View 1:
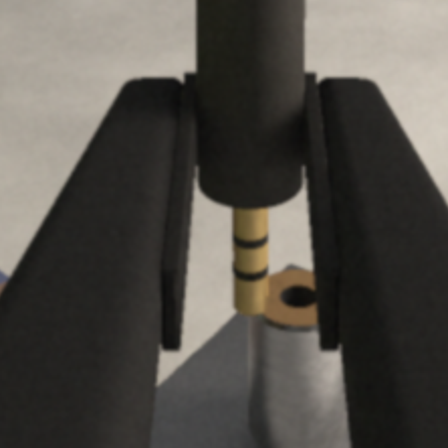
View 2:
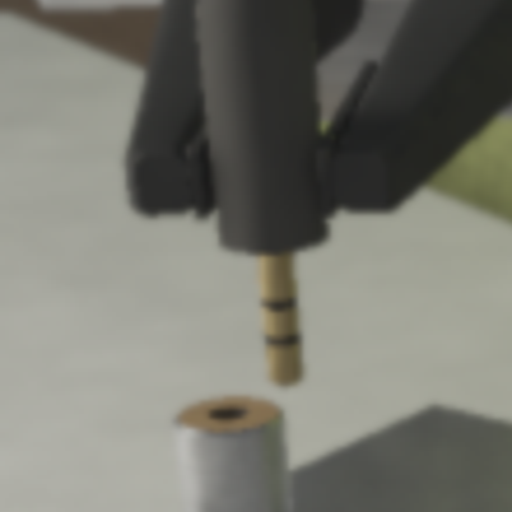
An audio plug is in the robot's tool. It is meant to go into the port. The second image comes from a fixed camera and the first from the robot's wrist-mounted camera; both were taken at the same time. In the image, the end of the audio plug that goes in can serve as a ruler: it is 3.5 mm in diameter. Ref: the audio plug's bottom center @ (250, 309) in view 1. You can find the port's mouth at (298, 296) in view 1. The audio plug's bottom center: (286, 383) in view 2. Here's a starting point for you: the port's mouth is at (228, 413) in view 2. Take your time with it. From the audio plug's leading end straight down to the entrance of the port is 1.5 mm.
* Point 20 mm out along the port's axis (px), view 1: (300, 118)
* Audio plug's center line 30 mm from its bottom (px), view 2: (259, 64)
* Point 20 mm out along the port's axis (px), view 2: (207, 204)
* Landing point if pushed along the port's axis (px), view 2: (288, 398)
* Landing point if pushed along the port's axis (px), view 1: (250, 322)
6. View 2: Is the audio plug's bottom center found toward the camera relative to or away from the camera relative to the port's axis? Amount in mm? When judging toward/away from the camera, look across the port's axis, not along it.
Away, 3.1 mm
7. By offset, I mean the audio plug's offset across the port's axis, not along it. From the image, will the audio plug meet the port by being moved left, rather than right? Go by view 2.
Yes
